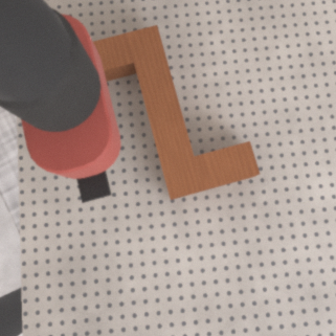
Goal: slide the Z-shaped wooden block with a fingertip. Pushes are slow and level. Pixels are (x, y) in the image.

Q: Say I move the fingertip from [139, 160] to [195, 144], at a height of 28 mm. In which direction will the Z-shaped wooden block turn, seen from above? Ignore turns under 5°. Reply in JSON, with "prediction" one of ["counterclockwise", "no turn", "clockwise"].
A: {"prediction": "counterclockwise"}
